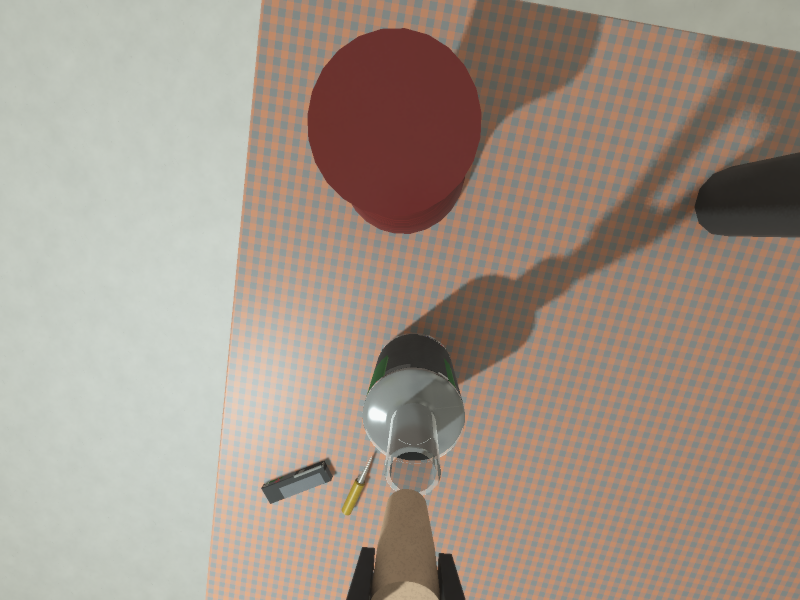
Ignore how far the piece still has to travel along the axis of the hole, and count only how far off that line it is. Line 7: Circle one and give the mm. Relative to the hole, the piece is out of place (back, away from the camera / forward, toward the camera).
Back, away from the camera, 4.6 mm
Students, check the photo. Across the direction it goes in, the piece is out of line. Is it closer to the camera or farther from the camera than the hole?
Farther
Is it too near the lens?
No
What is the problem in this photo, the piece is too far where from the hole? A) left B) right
A
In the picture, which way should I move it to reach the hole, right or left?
right
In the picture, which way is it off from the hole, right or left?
left
